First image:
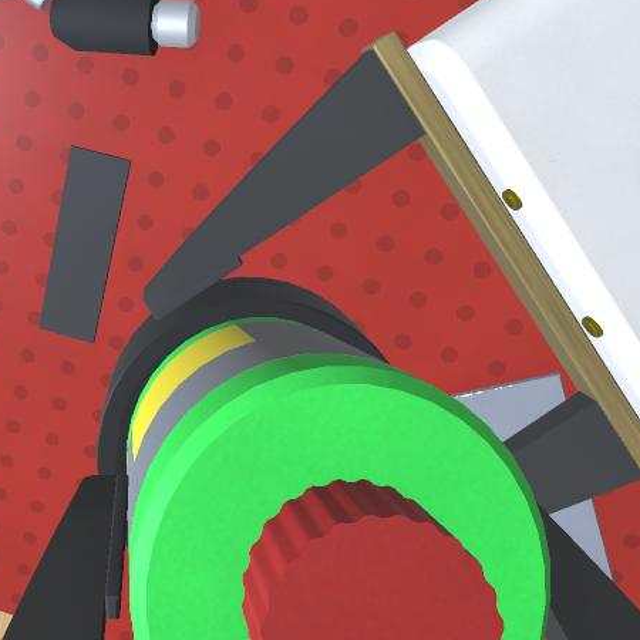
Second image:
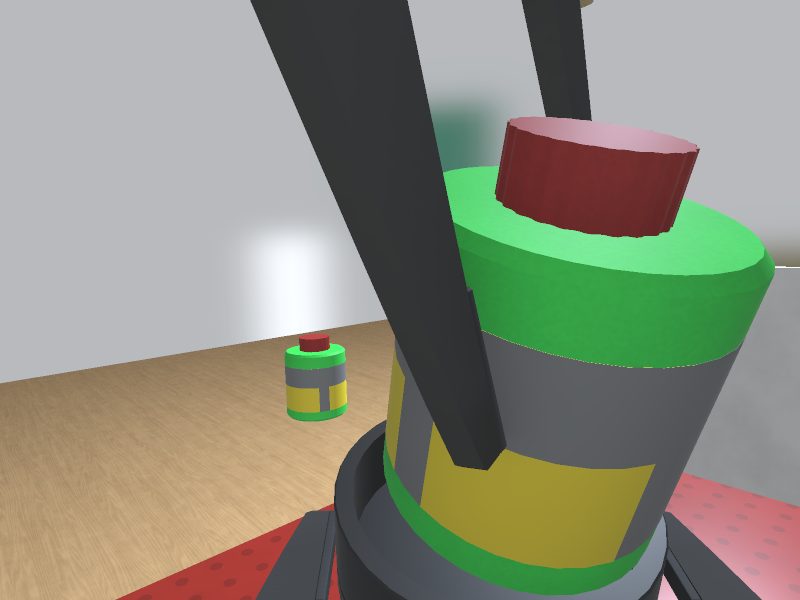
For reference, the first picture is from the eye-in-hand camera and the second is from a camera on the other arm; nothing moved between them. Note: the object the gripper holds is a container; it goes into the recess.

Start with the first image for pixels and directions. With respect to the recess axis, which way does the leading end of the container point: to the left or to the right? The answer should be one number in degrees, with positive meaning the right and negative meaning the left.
-6
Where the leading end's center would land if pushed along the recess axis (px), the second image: (509, 489)
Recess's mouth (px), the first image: (258, 458)
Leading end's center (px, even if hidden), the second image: (510, 472)
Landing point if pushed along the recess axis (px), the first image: (256, 440)
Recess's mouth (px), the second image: (492, 483)
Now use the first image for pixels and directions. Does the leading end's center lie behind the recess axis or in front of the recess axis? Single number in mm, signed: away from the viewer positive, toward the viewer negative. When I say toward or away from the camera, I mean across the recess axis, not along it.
-4
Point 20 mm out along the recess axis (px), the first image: (270, 505)
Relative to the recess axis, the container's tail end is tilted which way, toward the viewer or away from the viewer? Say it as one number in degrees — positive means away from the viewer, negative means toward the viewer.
-7
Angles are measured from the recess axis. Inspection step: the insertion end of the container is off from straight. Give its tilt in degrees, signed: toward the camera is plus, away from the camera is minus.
-7°
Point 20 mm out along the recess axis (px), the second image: (497, 406)
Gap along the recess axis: 5 mm
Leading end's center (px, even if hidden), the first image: (259, 449)
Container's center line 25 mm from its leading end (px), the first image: (286, 491)
